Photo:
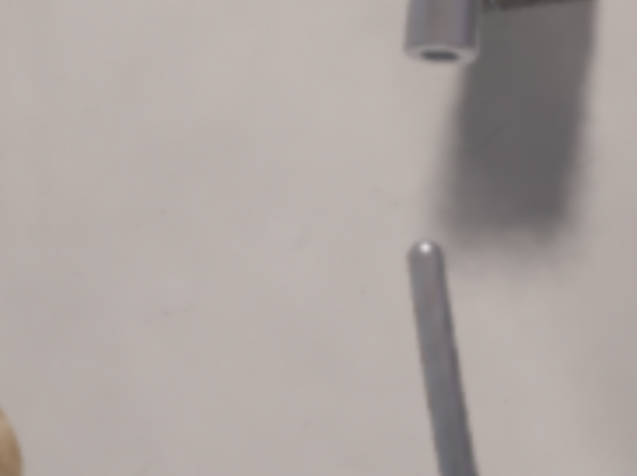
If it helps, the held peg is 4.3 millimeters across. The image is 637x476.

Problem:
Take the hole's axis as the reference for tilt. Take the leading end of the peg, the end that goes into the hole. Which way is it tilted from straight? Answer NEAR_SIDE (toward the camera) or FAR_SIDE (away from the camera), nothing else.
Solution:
FAR_SIDE
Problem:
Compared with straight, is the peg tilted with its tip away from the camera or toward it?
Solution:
It's tilted with its tip away from the camera.
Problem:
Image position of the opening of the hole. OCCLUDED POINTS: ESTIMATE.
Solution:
x=440, y=55
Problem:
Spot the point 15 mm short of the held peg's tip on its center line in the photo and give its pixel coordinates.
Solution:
x=441, y=368
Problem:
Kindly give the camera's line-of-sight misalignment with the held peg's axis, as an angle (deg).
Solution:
79
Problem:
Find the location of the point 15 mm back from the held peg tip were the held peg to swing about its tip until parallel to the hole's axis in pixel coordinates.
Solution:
x=418, y=368
